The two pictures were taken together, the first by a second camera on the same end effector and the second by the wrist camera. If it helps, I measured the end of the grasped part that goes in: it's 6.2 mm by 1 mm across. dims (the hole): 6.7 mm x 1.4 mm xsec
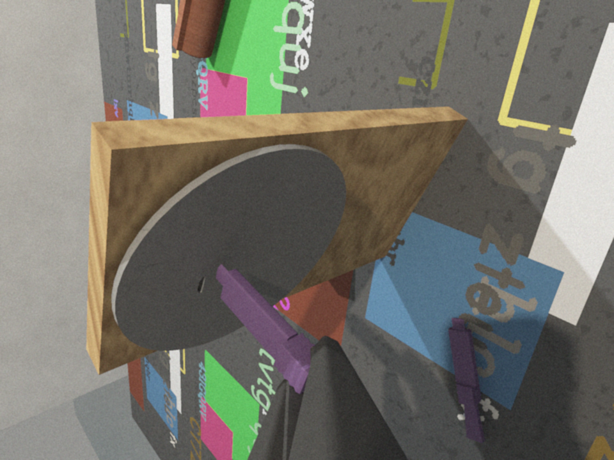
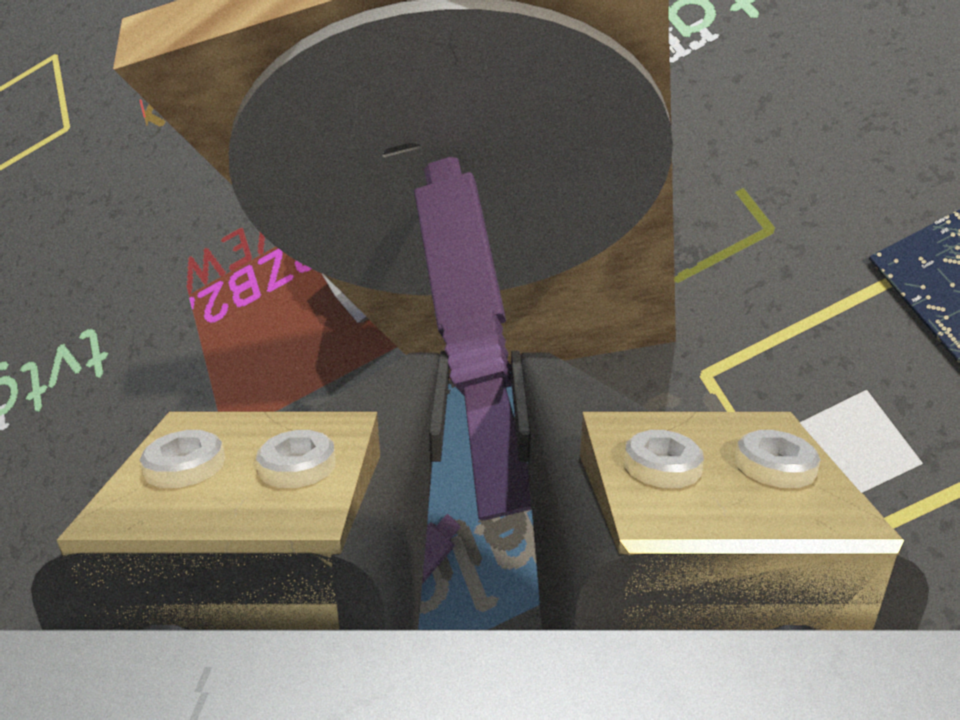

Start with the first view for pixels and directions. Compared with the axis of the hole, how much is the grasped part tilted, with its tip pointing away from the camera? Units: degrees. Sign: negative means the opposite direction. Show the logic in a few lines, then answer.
Tip at (218, 272)
30 mm back along its center line: (283, 344)
If it were straight, that would be at (278, 352)
The difference has a component of 3.1 px towards the camera
At about 1.31 px/mm, that's 3.1 / 1.31 = 2.4 mm
Its tail end leans asin(2.4 / 30) = 5° that way, so its tip points away from the camera
=> 5
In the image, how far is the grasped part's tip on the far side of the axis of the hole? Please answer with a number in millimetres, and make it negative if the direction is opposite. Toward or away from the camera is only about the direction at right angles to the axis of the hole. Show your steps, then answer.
The first view: tip at (218, 272), hole at (200, 285)
The second view: tip at (440, 161), hole at (400, 149)
Let g be the gap along the axis, d the offset away from the first view's camera, and s the offset to the right in the first view
s ≈ 6.1 mm
In the first view it looks -0.2 mm out along the axis: 0.85 g + 0.52 d - 0.01 s = -0.2
In the second view it looks 6.7 mm across the axis (right is positive): -0.61 d + 0.79 s = 6.7
Solving: g = 1.7 mm, d = -3.1 mm
=> -3.1
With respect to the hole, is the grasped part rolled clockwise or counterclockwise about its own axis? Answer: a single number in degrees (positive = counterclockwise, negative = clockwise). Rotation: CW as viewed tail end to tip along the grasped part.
-1
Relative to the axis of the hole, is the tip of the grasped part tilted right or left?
left
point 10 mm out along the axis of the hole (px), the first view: (218, 310)
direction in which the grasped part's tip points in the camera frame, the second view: [-0.18, -0.90, 0.39]
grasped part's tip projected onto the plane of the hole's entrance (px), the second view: (439, 153)
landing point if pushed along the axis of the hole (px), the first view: (215, 268)
